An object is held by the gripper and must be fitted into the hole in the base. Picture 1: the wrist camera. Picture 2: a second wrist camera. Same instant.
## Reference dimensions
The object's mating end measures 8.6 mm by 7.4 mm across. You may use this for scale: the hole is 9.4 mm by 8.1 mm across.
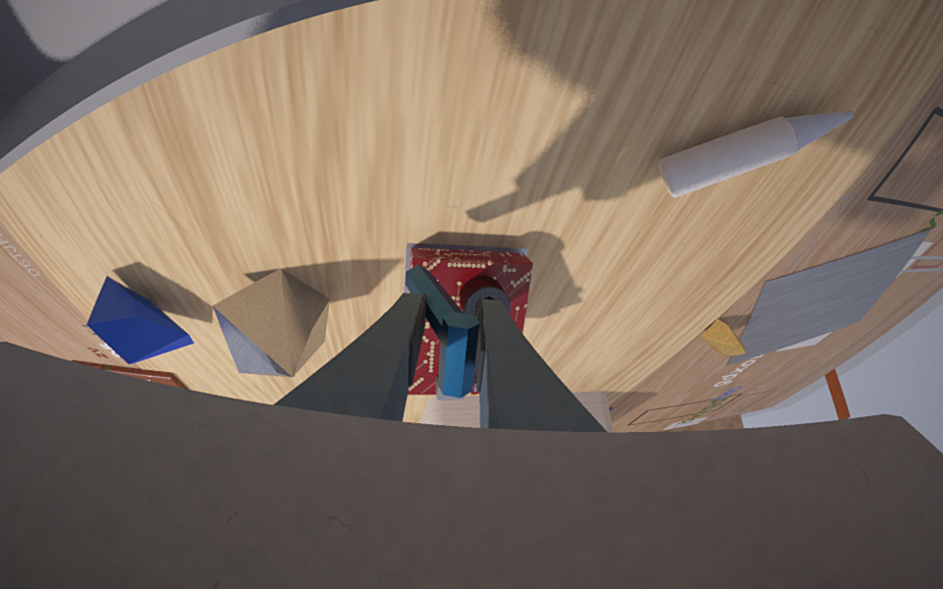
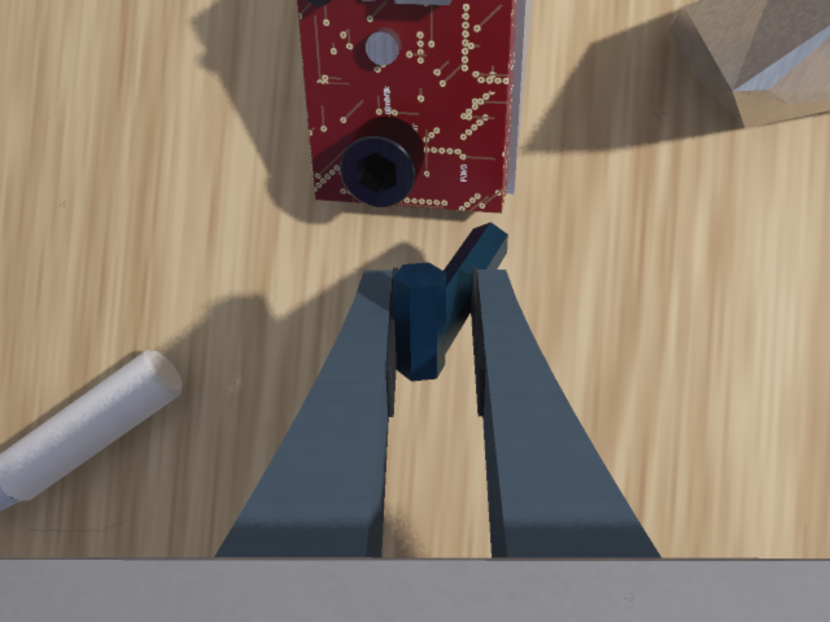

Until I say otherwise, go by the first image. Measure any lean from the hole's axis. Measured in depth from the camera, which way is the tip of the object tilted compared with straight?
Toward the camera

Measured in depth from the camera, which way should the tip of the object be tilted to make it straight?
Away from the camera

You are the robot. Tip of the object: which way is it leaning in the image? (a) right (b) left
b

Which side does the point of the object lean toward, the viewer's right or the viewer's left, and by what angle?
The viewer's left, 9.8°

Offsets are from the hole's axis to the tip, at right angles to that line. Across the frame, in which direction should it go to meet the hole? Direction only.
right

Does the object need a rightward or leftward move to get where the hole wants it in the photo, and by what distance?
Rightward, 17.8 mm

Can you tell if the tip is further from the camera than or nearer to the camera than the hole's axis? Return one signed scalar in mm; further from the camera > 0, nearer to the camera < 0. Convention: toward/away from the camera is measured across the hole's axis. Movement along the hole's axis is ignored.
-20.1
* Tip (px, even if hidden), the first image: [417, 277]
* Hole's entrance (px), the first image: [487, 309]
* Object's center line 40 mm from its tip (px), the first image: [459, 337]
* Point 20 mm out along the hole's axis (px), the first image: [501, 336]
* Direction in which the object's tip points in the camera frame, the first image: [-0.35, -0.38, 0.86]
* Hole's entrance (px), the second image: [376, 173]
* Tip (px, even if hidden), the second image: [490, 239]
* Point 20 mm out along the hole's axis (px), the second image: [353, 218]
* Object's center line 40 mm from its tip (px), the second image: [420, 346]
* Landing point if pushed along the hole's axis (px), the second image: [492, 232]
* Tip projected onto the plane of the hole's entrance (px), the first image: [416, 273]
